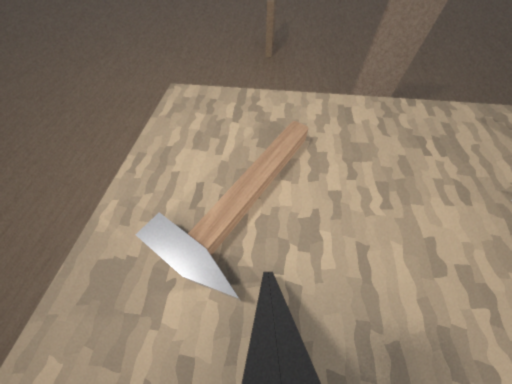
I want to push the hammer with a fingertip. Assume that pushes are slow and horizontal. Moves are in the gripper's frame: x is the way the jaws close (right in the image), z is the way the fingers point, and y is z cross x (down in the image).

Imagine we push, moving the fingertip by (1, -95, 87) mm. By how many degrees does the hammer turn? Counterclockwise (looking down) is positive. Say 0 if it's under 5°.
10
